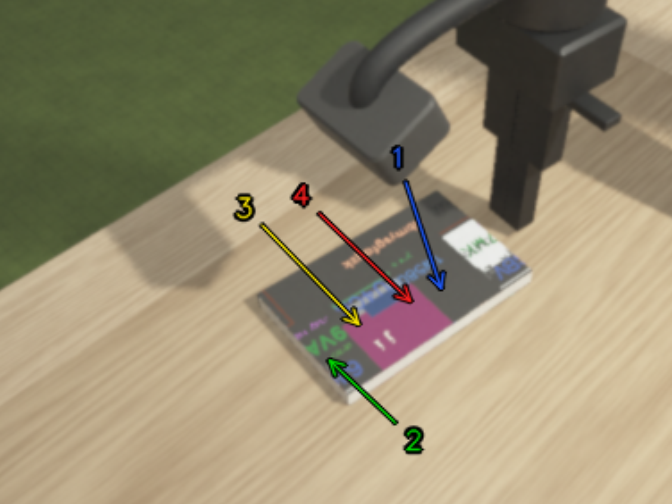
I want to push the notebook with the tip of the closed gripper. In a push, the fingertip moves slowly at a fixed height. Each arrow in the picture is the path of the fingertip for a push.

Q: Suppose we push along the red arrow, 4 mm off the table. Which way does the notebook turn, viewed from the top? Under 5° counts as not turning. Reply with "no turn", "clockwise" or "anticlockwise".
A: no turn
